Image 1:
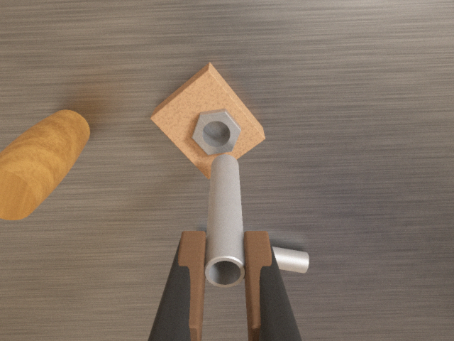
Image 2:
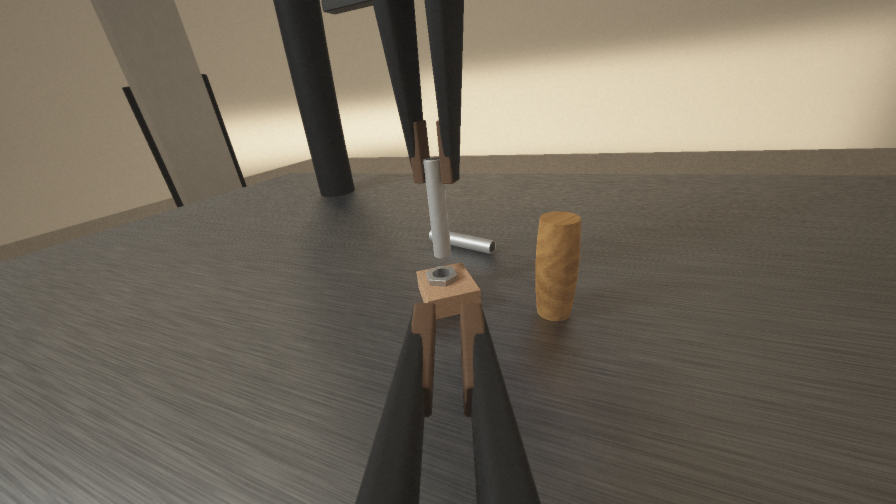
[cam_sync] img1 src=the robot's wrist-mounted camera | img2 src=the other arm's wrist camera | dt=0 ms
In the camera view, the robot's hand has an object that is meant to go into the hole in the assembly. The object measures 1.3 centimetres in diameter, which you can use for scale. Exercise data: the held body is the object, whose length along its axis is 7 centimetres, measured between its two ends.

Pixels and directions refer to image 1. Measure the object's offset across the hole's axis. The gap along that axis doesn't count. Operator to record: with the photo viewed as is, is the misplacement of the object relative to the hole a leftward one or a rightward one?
Rightward
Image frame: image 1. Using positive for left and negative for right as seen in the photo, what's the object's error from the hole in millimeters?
-4.5 mm
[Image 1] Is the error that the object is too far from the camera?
Yes
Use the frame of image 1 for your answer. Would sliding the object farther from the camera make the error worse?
Yes
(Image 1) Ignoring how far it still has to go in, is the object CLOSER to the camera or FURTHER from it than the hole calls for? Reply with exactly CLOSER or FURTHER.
FURTHER
